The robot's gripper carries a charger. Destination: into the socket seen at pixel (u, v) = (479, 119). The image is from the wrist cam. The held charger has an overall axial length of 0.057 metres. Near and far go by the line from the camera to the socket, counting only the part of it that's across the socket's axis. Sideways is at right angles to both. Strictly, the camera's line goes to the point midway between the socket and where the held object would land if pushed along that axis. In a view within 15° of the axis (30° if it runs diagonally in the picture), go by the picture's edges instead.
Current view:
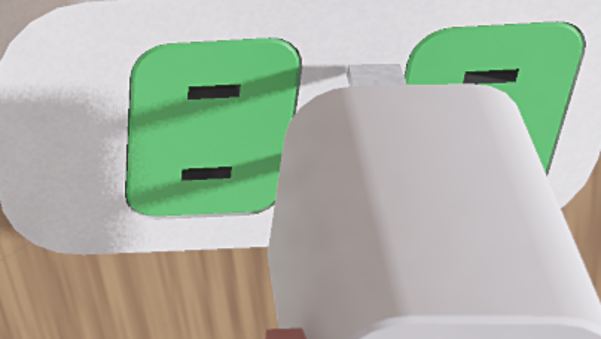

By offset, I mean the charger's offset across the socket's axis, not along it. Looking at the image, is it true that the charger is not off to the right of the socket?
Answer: Yes
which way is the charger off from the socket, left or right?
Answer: left
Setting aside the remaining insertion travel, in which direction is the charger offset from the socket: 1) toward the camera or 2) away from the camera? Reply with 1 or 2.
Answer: 1
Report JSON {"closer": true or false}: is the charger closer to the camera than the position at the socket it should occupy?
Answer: {"closer": true}
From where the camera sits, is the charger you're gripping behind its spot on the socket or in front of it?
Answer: In front
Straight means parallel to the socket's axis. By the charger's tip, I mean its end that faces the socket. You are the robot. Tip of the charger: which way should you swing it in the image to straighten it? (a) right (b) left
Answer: b
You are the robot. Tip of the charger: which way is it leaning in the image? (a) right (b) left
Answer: a
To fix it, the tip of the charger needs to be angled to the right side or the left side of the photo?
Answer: It needs to be angled to the left side.
